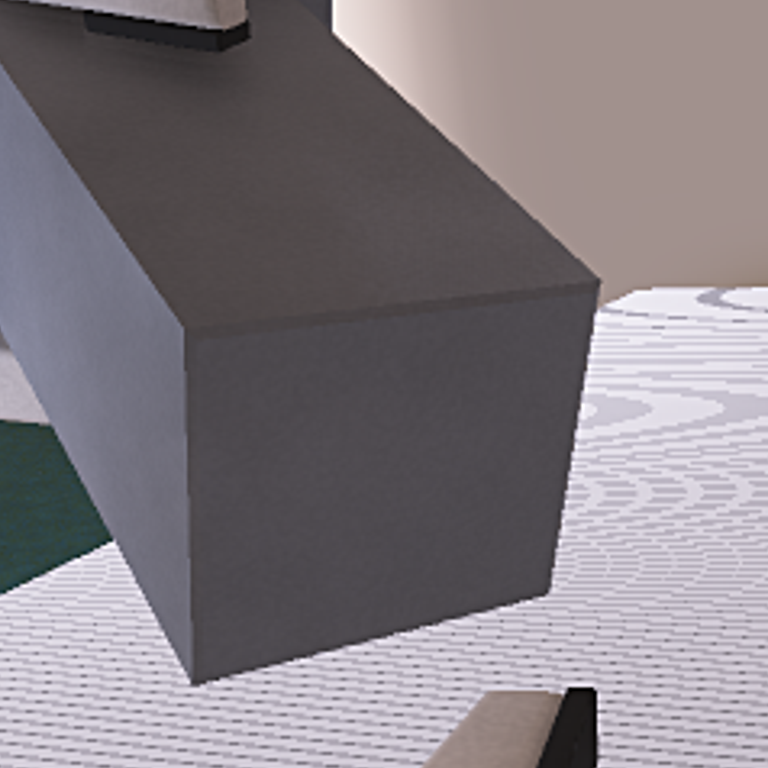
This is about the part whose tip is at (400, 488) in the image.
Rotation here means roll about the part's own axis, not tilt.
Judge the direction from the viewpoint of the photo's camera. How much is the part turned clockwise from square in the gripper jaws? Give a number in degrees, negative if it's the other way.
+6
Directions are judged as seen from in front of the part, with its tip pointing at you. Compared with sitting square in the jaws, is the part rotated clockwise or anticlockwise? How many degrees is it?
Clockwise, 6 deg
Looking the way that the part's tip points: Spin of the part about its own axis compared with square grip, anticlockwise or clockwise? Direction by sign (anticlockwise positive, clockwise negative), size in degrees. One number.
+6
